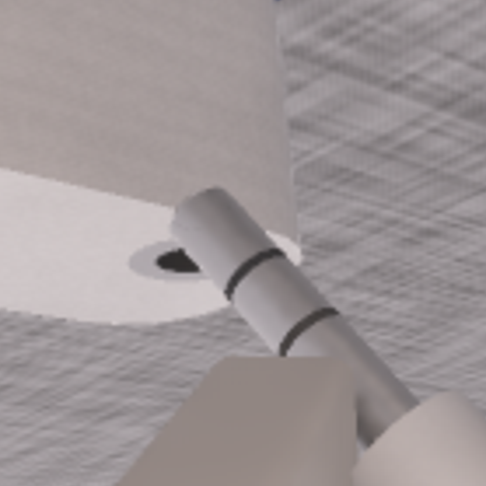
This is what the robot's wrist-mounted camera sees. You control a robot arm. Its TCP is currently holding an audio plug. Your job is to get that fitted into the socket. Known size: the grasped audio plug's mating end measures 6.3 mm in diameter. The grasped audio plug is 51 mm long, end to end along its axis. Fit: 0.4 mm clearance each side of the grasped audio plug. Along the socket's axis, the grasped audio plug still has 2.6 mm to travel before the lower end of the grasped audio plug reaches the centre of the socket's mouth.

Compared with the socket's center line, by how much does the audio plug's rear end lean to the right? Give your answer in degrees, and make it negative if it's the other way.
31
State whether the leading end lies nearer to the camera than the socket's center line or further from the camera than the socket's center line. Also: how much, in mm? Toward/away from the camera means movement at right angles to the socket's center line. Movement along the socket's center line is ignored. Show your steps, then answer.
Leading end at (194, 207), socket at (191, 259)
Gap along the axis ≈ 2.6 mm
Pushed straight in, it lands at (191, 179)
Its miss has a component of 79.6 px nearer to the camera
Scale that way ≈ 3.99 px/mm
Offset = 79.6 / 3.99 = 19.9 mm
Final answer: 19.9 mm nearer
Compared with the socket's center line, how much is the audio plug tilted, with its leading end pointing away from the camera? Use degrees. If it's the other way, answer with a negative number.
13
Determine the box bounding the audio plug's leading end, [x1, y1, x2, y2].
[172, 188, 215, 225]
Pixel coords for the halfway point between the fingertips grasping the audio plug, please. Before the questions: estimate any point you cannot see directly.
(480, 479)
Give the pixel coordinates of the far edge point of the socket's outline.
(192, 272)
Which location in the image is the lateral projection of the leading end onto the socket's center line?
(193, 284)
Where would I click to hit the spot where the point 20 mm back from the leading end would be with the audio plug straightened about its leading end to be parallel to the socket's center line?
(212, 422)
